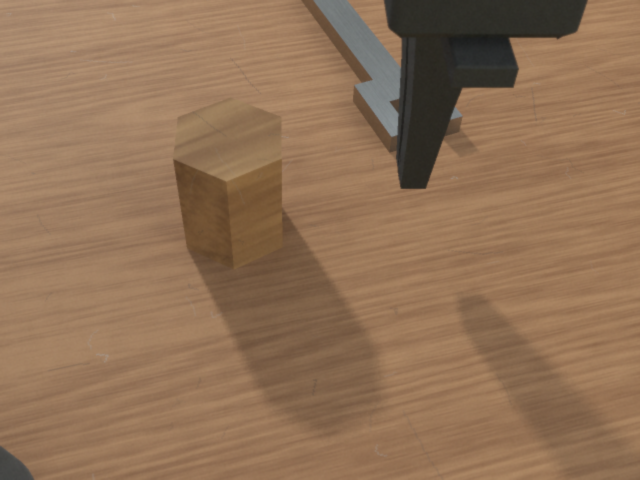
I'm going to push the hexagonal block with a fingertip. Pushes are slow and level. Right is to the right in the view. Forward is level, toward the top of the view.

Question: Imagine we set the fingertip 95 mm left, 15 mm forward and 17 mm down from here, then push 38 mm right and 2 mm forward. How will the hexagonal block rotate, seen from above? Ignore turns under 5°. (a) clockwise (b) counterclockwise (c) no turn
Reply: a
